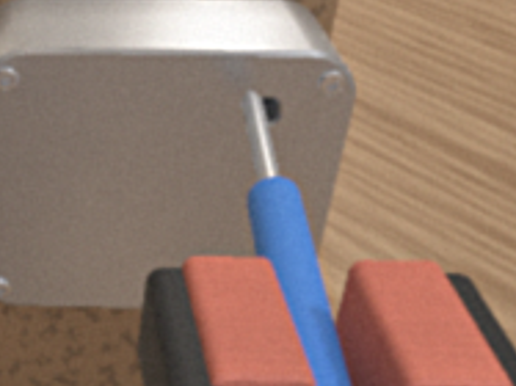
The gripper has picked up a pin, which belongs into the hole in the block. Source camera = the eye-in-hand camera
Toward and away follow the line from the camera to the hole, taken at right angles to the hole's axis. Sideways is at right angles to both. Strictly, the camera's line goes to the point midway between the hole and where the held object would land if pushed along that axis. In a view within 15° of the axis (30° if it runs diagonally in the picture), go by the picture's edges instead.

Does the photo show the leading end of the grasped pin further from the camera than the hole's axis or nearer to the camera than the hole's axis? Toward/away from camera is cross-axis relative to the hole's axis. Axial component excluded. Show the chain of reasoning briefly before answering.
Leading end at (249, 91), hole at (266, 111)
Gap along the axis ≈ 1.3 mm
Pushed straight in, it lands at (247, 88)
Its miss has a component of 29.4 px nearer to the camera
Scale that way ≈ 4.9 px/mm
Offset = 29.4 / 4.9 = 6.0 mm
Answer: Nearer

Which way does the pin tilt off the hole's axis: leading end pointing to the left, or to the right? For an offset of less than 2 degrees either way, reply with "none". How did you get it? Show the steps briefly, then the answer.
Leading end at (249, 91)
50 mm back along its center line: (281, 235)
If it were straight, that would be at (315, 236)
The difference has a component of 30.5 px to the left
At about 7.47 px/mm, that's 30.5 / 7.47 = 4.1 mm
Its rear end leans asin(4.1 / 50) = 5° that way, so its leading end points to the right
Answer: Right
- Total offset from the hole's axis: 6.1 mm
